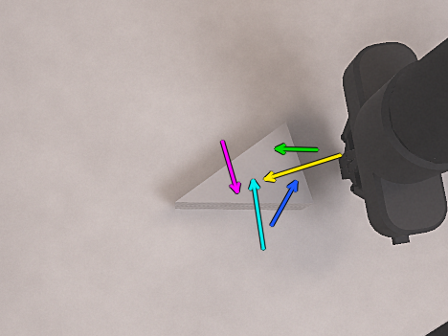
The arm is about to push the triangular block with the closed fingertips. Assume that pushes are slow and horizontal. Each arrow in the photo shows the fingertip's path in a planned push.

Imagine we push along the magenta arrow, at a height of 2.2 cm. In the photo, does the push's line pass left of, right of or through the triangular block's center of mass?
Left of it

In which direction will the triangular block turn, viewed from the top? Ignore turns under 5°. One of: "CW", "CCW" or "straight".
CCW
